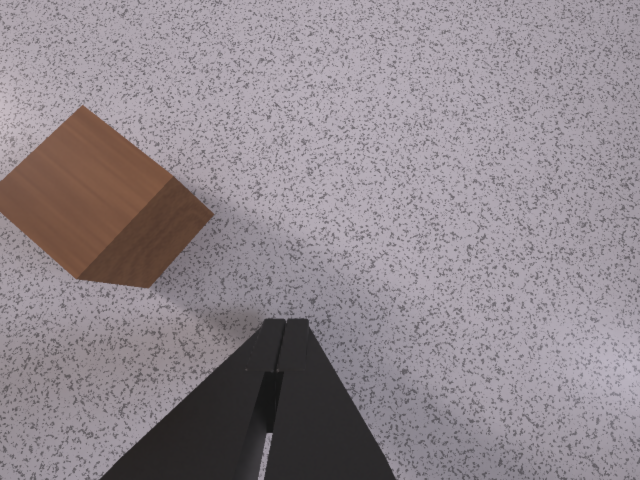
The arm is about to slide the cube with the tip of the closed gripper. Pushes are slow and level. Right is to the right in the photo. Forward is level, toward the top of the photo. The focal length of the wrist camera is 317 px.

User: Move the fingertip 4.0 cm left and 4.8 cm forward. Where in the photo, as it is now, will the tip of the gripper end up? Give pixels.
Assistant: [179, 205]

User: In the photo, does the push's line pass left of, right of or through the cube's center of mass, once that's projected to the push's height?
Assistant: Right of it

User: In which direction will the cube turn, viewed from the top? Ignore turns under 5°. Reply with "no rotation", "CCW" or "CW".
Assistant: CCW
